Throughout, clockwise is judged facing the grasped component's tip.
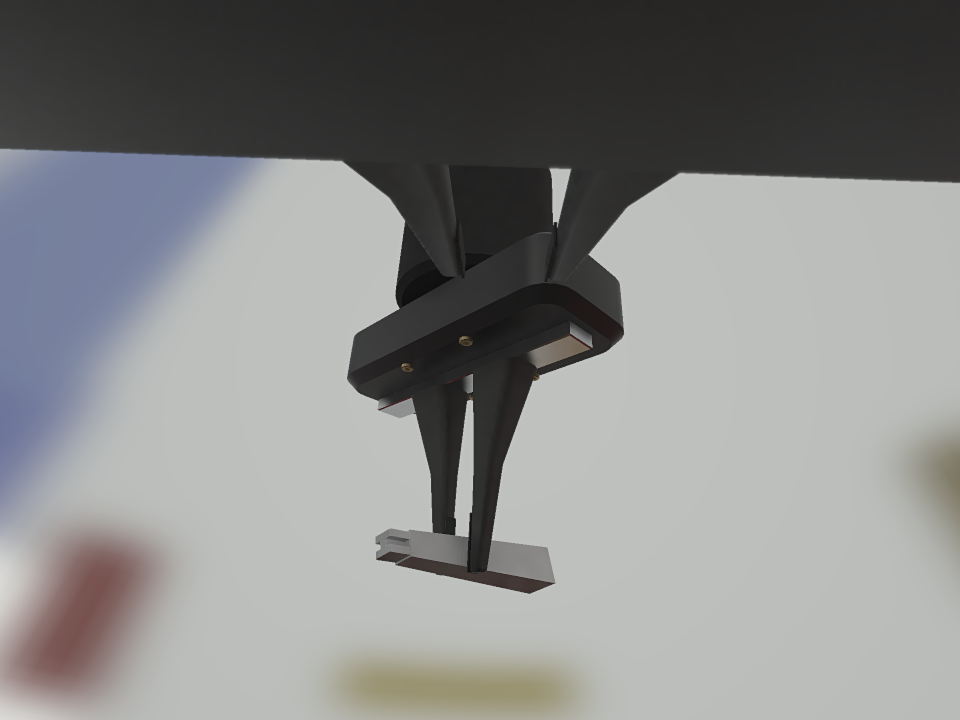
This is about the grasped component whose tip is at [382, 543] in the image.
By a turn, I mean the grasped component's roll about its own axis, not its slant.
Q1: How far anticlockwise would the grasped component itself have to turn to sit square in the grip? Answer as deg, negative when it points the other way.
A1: -15
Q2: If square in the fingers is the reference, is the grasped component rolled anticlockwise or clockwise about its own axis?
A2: Anticlockwise
